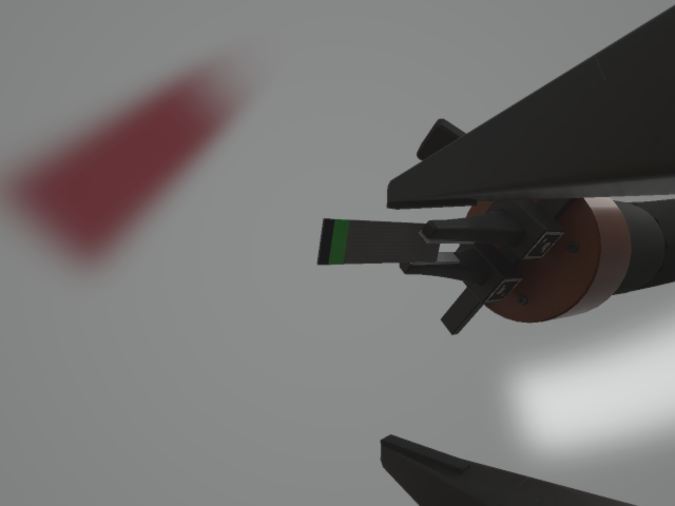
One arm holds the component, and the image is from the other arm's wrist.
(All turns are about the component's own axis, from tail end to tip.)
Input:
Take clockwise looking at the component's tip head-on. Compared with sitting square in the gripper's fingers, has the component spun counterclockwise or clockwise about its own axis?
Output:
counterclockwise
